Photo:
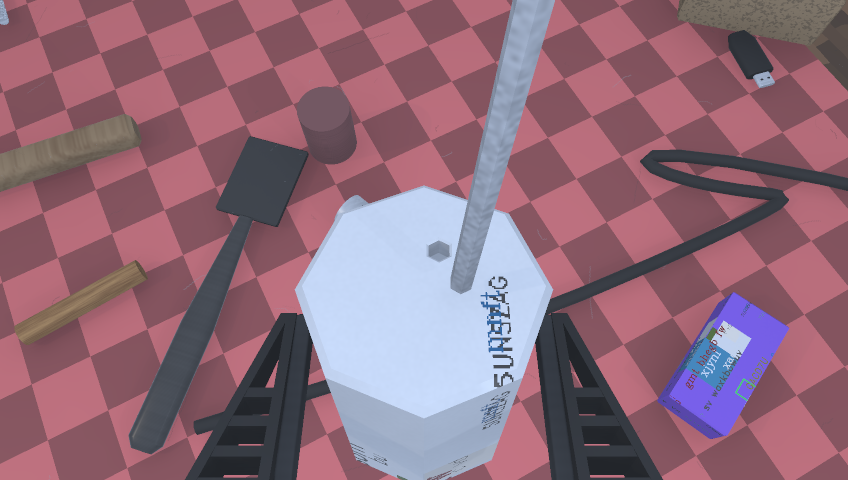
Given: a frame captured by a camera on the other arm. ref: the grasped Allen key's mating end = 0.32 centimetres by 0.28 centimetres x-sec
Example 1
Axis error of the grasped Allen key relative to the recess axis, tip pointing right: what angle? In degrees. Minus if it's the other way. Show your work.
Tip at (460, 284)
30 mm back along its center line: (497, 141)
If it were straight, that would be at (475, 140)
The difference has a component of 22.0 px right
At about 10.34 px/mm, that's 22.0 / 10.34 = 2.1 mm
Its rear end leans asin(2.1 / 30) = 4° that way, so its tip points left
So: -4
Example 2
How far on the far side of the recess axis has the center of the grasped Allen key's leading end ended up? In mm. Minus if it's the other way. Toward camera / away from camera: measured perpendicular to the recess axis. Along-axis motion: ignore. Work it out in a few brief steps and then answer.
Tip at (460, 284), recess at (439, 249)
Gap along the axis ≈ 2.8 mm
Pushed straight in, it lands at (459, 293)
Its miss has a component of 42.2 px towards the camera
Scale that way ≈ 6.13 px/mm
Offset = 42.2 / 6.13 = 6.9 mm
So: -6.9
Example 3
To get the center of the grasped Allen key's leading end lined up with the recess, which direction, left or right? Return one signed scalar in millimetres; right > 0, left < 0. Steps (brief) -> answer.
Tip at (460, 284), recess at (439, 249)
Gap along the axis ≈ 2.8 mm
Pushed straight in, it lands at (459, 293)
Its miss has a component of 23.4 px right
Scale that way ≈ 7.0 px/mm
Offset = 23.4 / 7.0 = 3.3 mm
So: -3.3
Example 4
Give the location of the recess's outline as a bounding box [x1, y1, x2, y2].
[428, 239, 449, 259]
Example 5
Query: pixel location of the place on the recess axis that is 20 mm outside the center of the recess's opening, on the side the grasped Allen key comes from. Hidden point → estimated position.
(442, 164)
